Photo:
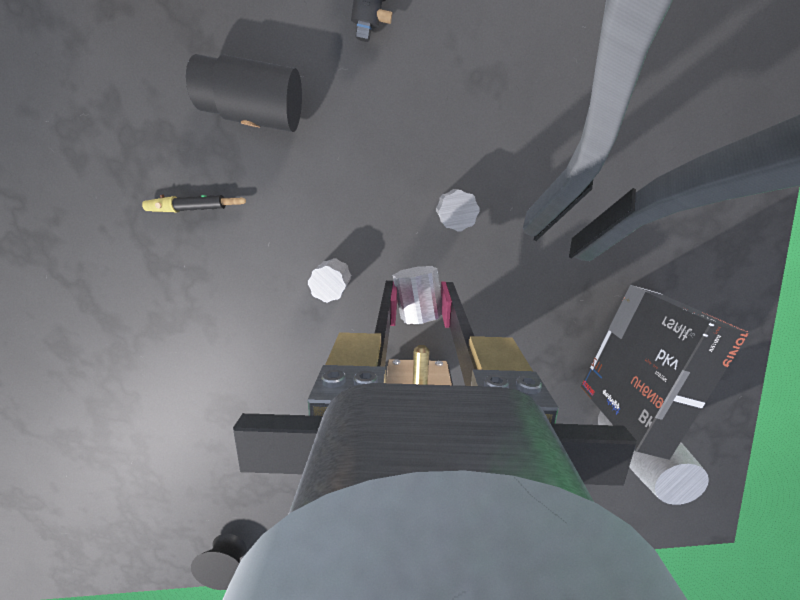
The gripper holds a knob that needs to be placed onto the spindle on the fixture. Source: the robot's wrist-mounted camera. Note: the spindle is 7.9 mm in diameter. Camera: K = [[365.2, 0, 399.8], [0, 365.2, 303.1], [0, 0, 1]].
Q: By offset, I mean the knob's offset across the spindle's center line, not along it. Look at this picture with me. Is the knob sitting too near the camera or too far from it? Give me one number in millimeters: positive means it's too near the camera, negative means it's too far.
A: -7.2 mm

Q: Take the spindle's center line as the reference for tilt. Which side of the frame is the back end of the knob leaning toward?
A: Left
